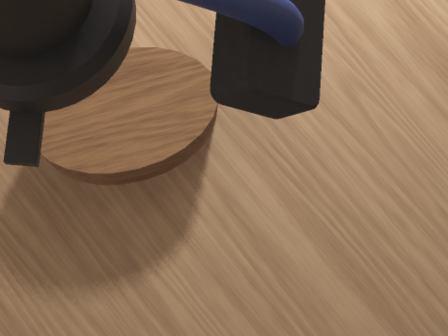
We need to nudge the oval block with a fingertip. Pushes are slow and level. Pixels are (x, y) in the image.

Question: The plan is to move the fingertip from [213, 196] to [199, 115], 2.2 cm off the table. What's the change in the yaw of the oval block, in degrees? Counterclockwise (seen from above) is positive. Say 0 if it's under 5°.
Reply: 19
